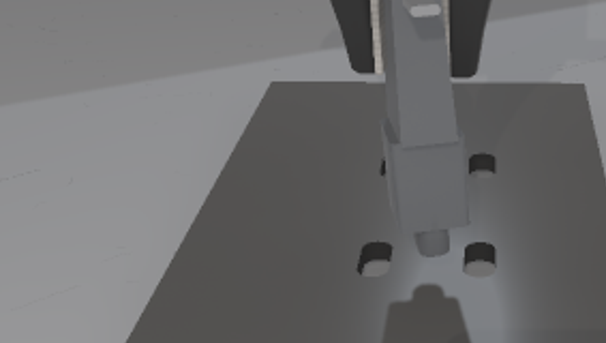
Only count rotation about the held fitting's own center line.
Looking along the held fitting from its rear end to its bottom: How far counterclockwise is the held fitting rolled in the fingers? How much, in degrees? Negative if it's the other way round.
19
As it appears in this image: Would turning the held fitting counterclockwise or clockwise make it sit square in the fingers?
clockwise
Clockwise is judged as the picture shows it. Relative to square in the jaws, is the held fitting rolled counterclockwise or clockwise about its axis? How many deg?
19° counterclockwise
